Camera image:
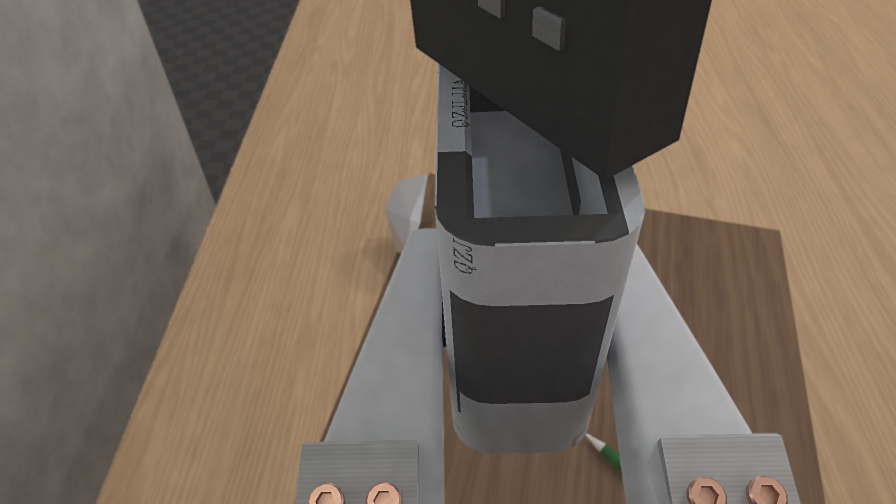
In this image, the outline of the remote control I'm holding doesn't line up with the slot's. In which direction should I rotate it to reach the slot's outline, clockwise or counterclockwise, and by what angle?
Clockwise, 34°.

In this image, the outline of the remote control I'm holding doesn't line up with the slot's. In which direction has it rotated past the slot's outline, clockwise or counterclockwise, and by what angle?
Counterclockwise, 34°.

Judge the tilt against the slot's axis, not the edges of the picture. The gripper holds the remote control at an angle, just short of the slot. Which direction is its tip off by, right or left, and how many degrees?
Right, 2 degrees

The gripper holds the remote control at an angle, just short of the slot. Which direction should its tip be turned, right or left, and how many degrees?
Left, 2 degrees

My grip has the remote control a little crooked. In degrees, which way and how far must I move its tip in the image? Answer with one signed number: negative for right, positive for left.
2°

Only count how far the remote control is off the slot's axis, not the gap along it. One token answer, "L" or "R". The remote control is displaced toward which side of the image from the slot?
R

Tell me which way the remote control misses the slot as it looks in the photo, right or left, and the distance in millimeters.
Right, 1 millimeter

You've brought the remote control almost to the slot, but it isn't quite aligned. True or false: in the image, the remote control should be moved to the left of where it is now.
True
